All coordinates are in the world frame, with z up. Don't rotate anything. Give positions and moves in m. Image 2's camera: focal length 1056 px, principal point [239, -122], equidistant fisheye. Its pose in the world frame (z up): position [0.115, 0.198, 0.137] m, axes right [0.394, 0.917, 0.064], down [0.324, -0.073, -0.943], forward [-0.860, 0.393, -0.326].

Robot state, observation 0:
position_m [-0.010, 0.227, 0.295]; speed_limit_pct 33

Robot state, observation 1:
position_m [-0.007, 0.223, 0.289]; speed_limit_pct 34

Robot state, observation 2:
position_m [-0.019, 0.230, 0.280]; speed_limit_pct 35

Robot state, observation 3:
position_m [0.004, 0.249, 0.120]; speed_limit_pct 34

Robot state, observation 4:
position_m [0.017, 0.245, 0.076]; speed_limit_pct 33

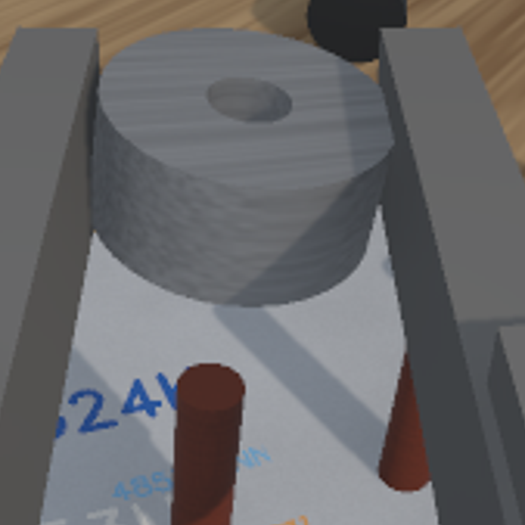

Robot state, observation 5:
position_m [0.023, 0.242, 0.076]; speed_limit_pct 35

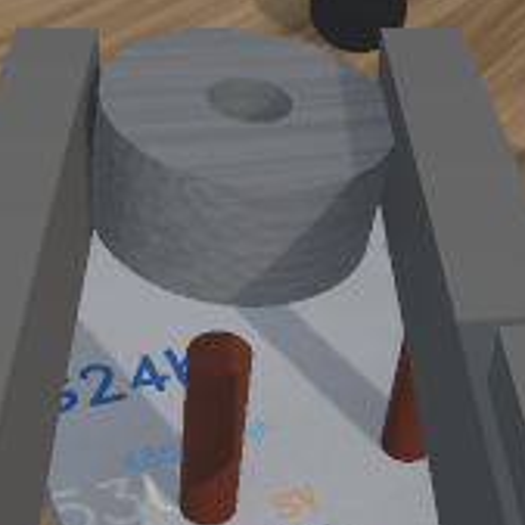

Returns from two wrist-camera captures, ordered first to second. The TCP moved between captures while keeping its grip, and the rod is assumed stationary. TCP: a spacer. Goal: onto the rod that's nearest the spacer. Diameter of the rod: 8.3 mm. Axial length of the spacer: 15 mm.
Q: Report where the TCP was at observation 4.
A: [0.017, 0.245, 0.076]
